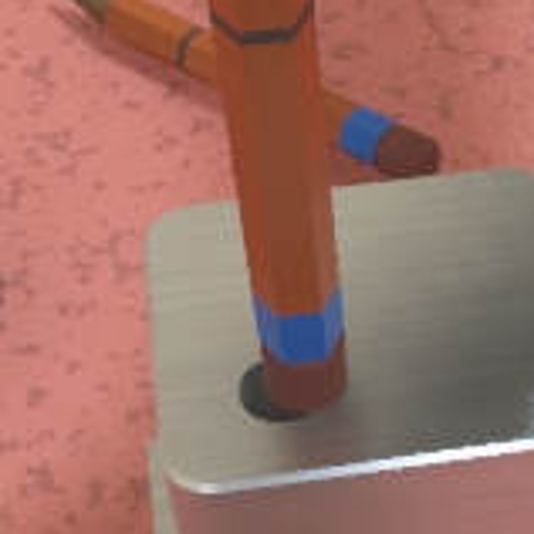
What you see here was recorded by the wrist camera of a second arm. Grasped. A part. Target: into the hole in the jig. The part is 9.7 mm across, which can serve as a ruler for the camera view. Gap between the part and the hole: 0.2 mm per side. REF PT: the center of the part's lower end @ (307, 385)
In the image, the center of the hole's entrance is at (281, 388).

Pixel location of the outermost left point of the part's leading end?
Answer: (275, 389)

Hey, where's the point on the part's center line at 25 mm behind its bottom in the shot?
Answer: (289, 235)

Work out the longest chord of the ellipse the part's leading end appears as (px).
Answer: 66

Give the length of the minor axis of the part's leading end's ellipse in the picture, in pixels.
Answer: 50

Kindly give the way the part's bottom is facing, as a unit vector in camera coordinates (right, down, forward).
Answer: [-0.02, 0.60, 0.80]

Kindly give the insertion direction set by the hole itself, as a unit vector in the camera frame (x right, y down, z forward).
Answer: [-0.02, 0.60, 0.80]

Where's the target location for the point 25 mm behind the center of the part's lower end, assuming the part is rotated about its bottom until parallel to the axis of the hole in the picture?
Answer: (289, 235)

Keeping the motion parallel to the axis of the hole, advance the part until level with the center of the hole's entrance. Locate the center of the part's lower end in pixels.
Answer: (307, 386)

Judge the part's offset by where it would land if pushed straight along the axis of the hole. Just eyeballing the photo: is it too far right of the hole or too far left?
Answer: It's too far right.
